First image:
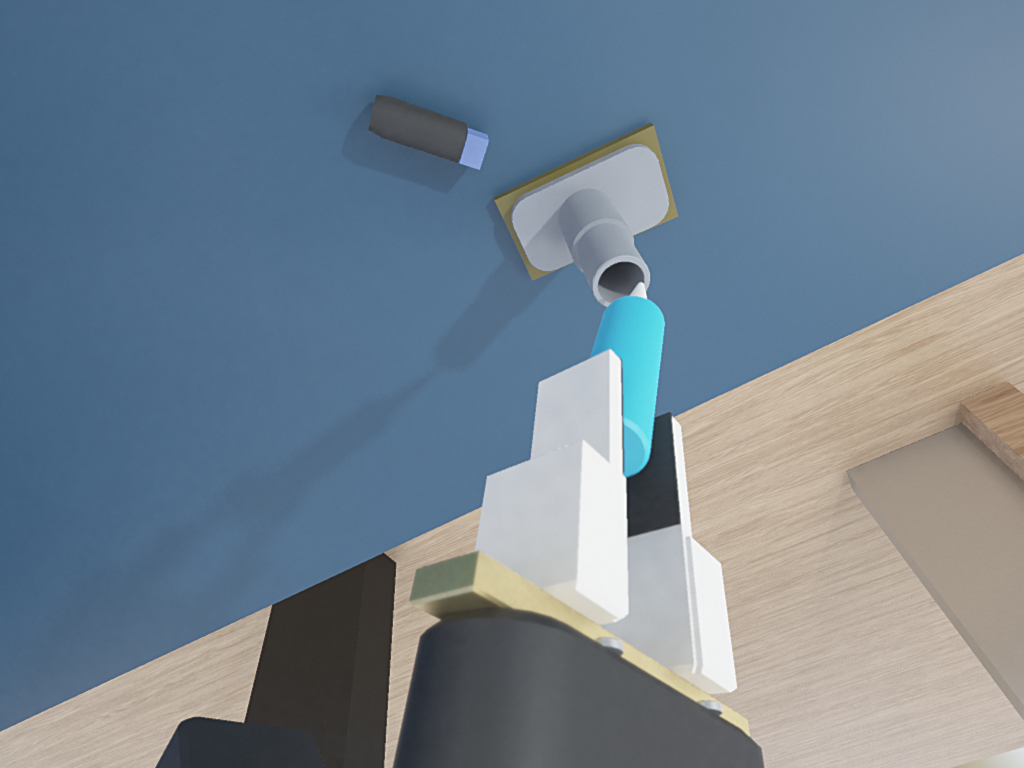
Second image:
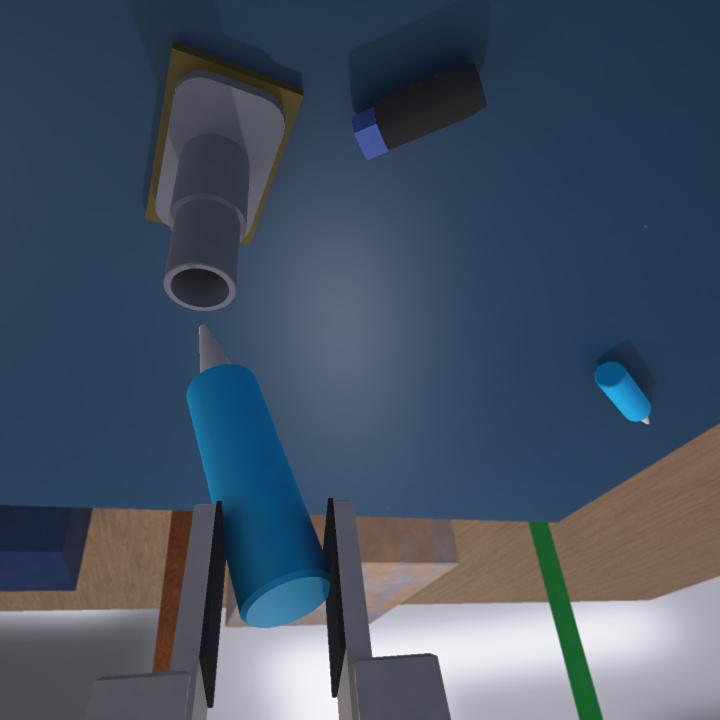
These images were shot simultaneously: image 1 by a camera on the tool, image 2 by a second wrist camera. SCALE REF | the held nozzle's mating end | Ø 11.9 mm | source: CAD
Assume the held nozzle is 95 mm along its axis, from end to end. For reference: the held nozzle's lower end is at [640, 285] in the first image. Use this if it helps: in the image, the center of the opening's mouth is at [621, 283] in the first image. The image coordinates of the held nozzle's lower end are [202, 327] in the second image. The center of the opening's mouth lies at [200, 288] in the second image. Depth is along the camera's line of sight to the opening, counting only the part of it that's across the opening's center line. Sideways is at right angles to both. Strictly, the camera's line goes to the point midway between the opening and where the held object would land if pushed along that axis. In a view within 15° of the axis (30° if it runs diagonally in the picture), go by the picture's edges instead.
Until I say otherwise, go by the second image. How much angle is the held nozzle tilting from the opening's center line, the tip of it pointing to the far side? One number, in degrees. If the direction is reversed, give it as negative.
17
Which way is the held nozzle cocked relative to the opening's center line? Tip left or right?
left
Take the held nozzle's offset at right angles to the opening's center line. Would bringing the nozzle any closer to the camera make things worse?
No
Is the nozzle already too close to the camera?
No
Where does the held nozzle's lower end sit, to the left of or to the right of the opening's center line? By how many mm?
2.2 mm right
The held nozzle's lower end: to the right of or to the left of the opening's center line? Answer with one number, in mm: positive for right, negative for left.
2.2
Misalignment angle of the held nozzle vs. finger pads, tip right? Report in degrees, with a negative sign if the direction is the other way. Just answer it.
-16
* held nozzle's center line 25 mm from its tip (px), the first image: [634, 316]
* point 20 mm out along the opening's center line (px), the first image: [635, 309]
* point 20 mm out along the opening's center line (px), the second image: [194, 337]
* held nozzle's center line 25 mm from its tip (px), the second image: [218, 378]
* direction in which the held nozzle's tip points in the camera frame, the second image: [-0.38, -0.62, 0.68]
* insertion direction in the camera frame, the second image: [-0.08, -0.81, 0.58]
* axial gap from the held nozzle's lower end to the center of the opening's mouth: 11.2 mm
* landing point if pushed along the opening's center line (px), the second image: [205, 301]
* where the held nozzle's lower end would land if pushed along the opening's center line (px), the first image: [632, 271]
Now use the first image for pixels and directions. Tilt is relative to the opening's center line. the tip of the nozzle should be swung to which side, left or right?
left
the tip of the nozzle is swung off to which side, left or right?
right
